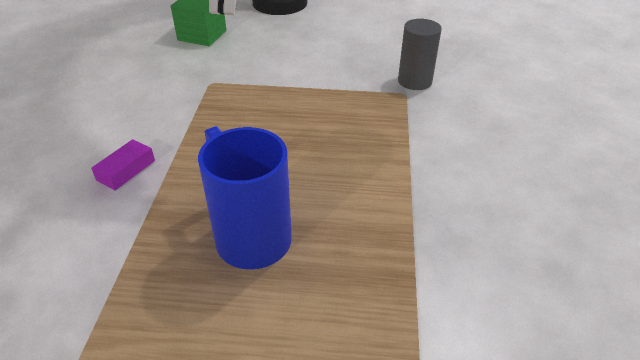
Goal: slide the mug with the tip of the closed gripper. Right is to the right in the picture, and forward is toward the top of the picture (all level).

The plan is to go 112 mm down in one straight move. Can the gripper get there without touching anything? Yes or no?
Yes
